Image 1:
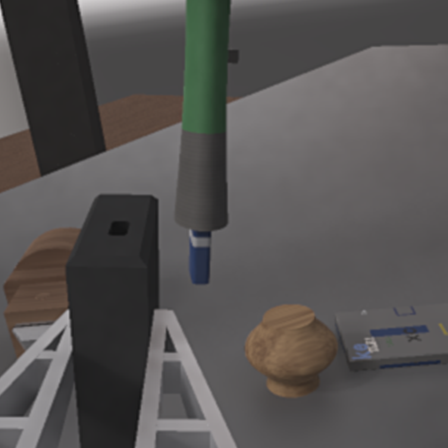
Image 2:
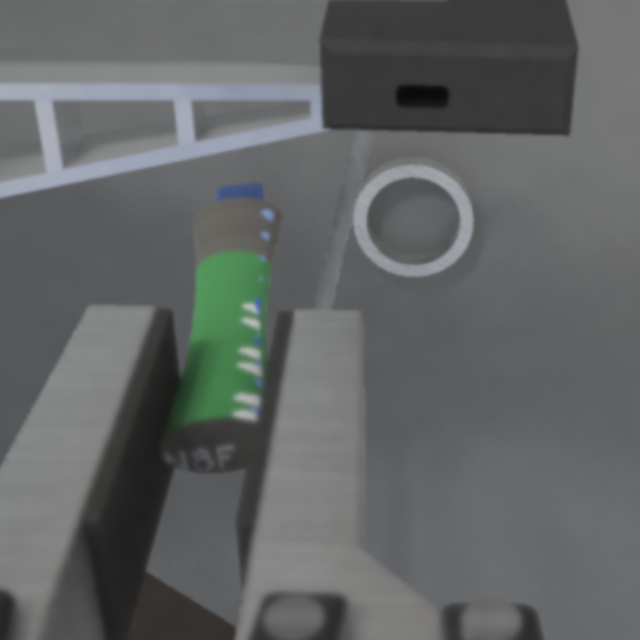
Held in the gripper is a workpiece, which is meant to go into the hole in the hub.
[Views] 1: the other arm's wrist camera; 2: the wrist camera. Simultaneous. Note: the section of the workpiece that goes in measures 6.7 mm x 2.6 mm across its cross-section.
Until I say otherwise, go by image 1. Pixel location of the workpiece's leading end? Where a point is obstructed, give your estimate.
[198, 277]
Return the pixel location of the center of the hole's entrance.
[119, 228]
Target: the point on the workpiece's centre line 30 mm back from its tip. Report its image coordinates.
[206, 62]
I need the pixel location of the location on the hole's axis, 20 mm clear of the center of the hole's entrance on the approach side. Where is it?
[114, 118]
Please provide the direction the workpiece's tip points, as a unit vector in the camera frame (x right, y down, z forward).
[-0.03, 0.92, 0.38]
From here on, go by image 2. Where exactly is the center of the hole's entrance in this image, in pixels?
[422, 96]
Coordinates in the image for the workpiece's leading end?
[240, 191]
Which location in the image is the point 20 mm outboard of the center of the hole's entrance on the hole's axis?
[420, 160]
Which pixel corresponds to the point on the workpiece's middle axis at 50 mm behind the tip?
[222, 409]
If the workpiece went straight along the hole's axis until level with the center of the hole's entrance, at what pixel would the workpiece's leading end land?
[243, 183]
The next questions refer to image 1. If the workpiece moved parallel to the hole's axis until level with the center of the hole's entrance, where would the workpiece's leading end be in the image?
[198, 291]
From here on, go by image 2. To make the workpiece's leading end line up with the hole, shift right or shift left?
right
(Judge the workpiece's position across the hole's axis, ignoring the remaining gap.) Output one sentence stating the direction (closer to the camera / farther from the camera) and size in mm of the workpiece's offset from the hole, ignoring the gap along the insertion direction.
The workpiece is 19 mm farther from the camera.
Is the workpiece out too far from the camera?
Yes
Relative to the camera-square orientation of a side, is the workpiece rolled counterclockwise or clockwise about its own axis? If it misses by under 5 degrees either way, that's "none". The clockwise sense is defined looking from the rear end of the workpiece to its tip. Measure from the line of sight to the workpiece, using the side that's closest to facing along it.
counterclockwise
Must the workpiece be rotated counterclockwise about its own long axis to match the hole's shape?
no
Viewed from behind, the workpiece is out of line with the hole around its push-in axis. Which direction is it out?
Counterclockwise
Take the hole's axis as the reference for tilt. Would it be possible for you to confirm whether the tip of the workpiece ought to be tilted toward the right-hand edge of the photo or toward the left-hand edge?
It ought to be tilted toward the right-hand edge.
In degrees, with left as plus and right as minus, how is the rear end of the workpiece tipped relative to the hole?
-6°
